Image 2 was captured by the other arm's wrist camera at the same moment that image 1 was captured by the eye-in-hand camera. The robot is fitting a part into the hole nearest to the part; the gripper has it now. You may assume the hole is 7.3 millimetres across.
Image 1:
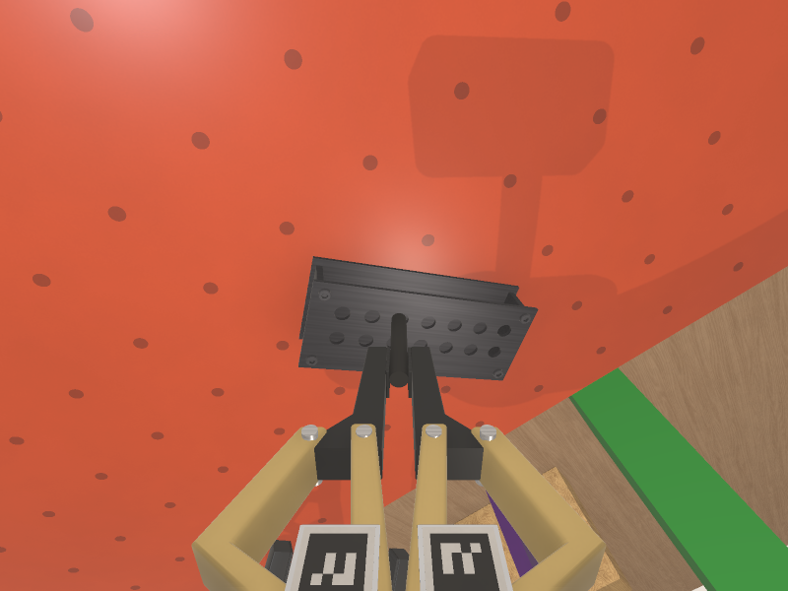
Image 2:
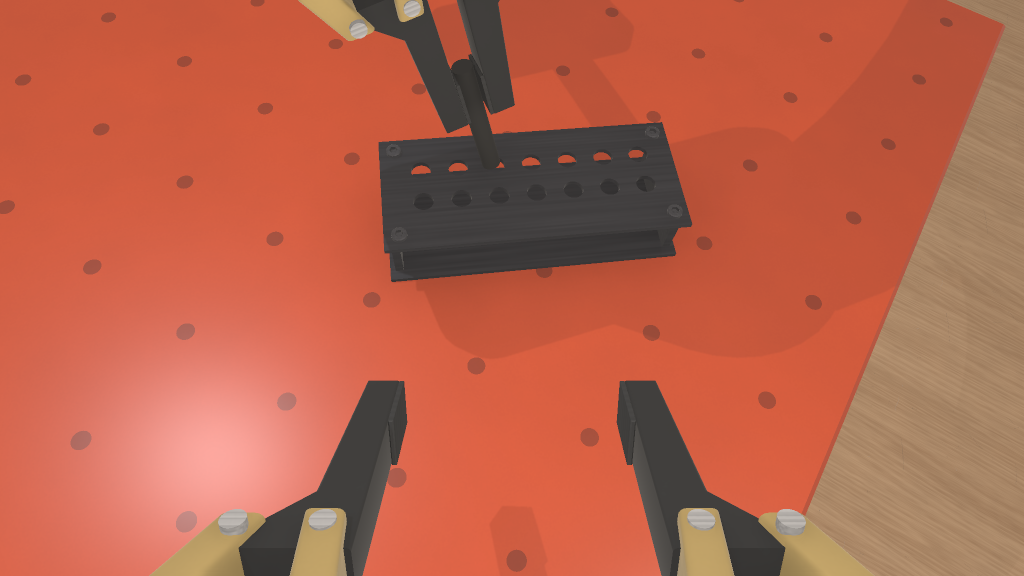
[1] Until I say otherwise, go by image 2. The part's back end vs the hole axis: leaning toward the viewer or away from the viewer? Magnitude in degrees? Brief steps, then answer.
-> Tip at [491, 162]
30 mm back along its center line: [473, 103]
If it were straight, that would be at [493, 106]
The difference has a component of 3.7 px away from the viewer
At about 2.31 px/mm, that's 3.7 / 2.31 = 1.6 mm
Its back end leans asin(1.6 / 30) = 3° that way, so its tip points toward the viewer
So: 3 degrees away

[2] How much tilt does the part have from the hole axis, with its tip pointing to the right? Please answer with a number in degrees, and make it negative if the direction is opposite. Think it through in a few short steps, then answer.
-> Tip at [491, 162]
30 mm back along its center line: [473, 103]
If it were straight, that would be at [493, 106]
The difference has a component of 20.5 px to the left
At about 3.01 px/mm, that's 20.5 / 3.01 = 6.8 mm
Its back end leans asin(6.8 / 30) = 13° that way, so its tip points to the right
So: 13

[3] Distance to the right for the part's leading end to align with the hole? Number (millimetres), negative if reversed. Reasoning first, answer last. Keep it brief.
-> Tip at [491, 162], hole at [494, 164]
Gap along the axis ≈ 1.0 mm
Pushed straight in, it lands at [491, 163]
Its miss has a component of 3.9 px to the left
Scale that way ≈ 2.69 px/mm
Offset = 3.9 / 2.69 = 1.4 mm
So: 1.4
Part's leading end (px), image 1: [398, 319]
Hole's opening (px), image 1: [401, 319]
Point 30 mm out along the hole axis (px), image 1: [415, 362]
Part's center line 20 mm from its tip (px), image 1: [398, 342]
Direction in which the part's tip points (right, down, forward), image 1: [0.00, -0.40, 0.91]
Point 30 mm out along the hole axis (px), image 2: [497, 109]
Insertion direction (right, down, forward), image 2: [-0.05, 0.45, 0.89]
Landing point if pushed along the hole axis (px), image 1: [398, 318]

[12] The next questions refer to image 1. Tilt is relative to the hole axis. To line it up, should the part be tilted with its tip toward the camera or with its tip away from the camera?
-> Tilt it 11° with its tip toward the camera.
